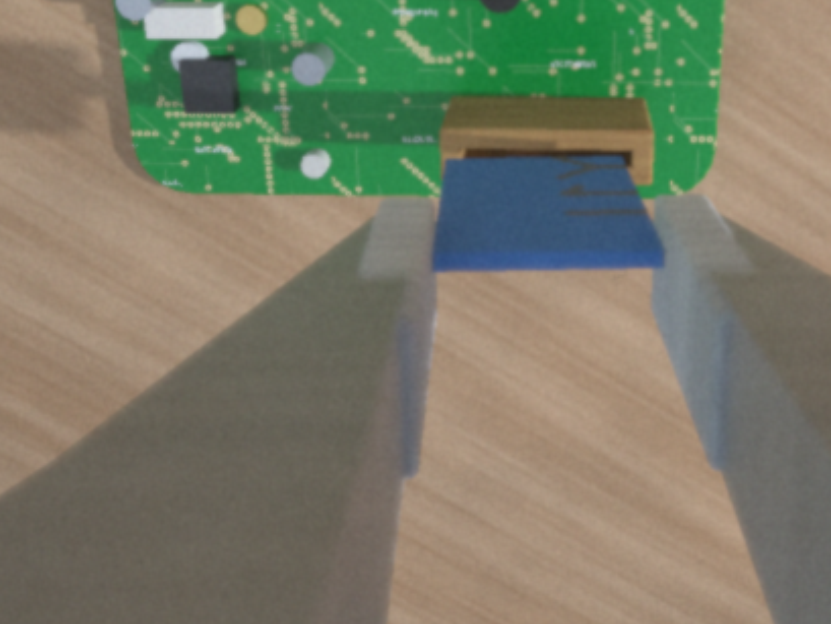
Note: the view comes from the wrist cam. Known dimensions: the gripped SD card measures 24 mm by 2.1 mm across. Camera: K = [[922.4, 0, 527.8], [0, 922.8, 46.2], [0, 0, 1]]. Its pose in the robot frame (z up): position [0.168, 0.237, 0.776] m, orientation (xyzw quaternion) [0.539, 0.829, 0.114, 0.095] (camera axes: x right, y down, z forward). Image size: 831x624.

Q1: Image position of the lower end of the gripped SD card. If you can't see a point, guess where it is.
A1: (533, 164)
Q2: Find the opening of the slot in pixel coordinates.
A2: (546, 158)
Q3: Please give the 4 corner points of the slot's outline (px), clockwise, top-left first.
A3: (460, 149), (632, 151), (631, 167), (461, 165)
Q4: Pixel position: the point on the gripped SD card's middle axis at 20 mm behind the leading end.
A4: (542, 218)
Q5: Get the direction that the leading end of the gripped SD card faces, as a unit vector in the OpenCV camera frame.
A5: [-0.04, -0.18, 0.98]
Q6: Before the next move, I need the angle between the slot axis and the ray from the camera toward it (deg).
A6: 24
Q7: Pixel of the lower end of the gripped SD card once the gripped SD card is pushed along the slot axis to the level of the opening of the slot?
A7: (535, 149)
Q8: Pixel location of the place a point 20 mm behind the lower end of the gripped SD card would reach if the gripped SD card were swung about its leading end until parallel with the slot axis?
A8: (528, 236)
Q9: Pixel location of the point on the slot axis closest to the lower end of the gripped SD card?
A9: (545, 173)
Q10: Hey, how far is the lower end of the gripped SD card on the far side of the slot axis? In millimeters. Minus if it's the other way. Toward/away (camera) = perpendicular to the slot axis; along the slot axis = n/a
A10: -1.3
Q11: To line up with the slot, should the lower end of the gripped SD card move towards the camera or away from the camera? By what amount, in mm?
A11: 1.3 mm away
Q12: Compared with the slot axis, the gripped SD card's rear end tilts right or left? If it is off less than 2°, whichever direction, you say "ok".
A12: Right
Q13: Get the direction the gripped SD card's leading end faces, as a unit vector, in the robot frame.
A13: [0.13, -0.03, -0.99]
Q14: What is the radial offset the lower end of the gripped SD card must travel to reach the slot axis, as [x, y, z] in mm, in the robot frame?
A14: [0.6, 2.0, 0.0]
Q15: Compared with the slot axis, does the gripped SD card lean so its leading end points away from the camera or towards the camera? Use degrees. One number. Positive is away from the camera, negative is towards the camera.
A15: +7
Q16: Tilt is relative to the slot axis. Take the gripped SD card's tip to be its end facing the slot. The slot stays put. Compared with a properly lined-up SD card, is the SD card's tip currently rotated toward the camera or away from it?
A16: The tip is rotated 7° away from the camera.
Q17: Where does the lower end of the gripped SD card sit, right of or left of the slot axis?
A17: Left
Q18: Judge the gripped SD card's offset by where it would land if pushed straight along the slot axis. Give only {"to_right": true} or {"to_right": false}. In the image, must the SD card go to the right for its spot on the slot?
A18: {"to_right": true}
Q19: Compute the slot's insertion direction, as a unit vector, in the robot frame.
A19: [0.00, 0.00, -1.00]
